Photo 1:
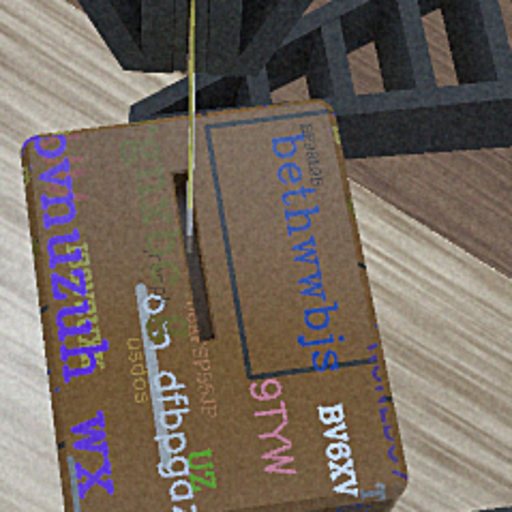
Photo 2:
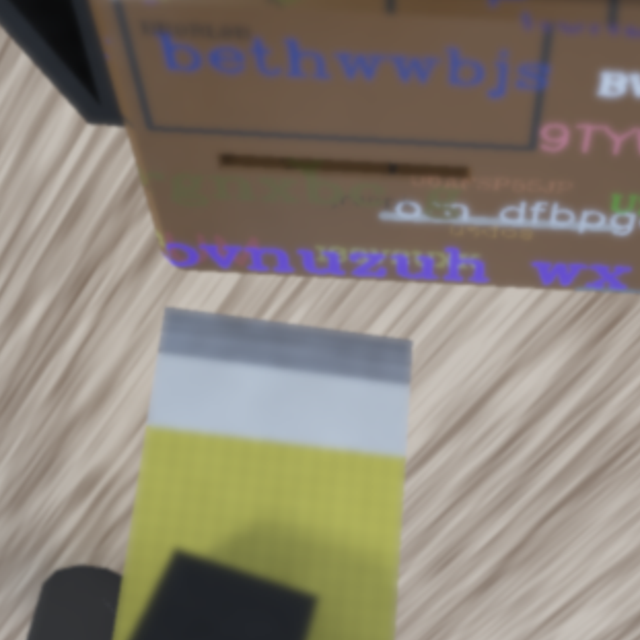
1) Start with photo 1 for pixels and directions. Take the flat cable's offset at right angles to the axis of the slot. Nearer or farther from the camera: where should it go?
nearer
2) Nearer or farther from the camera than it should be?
farther
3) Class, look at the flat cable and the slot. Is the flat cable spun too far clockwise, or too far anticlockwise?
clockwise
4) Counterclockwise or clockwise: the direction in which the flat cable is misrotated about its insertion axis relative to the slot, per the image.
clockwise
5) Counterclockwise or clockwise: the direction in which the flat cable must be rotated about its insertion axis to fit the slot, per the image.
counterclockwise
